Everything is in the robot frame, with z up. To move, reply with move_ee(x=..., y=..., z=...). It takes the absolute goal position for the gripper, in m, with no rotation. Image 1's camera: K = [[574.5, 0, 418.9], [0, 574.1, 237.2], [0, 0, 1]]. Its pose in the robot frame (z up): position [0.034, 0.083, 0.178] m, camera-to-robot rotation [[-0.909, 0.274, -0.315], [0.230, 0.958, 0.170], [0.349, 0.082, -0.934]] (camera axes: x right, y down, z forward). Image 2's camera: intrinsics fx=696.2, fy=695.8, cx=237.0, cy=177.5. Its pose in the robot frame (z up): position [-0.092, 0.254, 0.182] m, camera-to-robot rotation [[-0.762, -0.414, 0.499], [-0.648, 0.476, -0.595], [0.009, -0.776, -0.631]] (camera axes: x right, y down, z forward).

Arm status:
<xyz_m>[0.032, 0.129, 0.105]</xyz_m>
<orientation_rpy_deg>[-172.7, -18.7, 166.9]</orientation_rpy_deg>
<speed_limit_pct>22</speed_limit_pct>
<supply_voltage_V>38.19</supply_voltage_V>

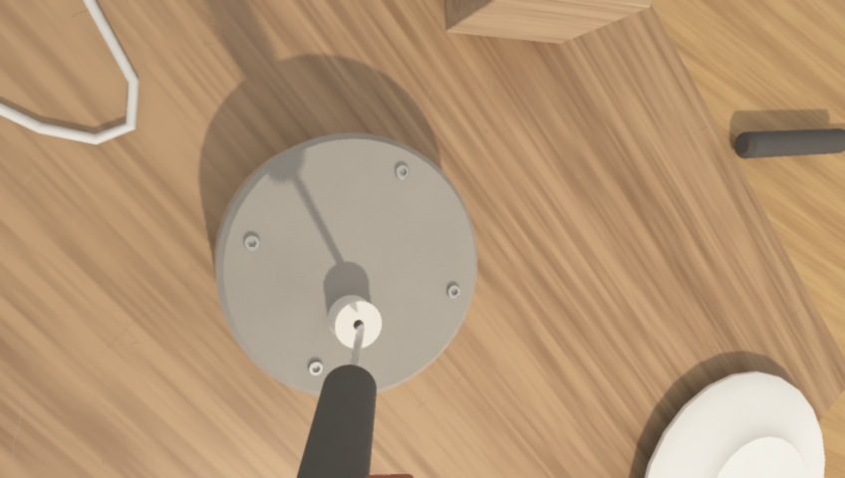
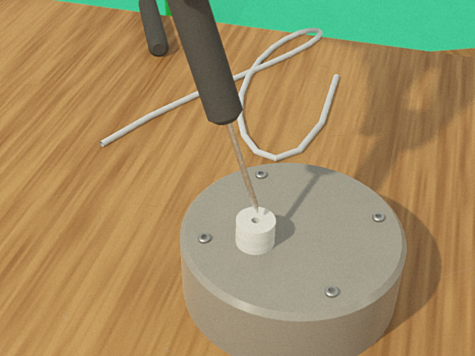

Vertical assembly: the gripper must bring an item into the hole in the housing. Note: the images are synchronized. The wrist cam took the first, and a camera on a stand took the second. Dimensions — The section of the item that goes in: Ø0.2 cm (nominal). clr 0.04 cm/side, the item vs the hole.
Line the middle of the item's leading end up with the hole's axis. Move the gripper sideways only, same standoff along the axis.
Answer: move_ee(x=0.032, y=0.130, z=0.105)
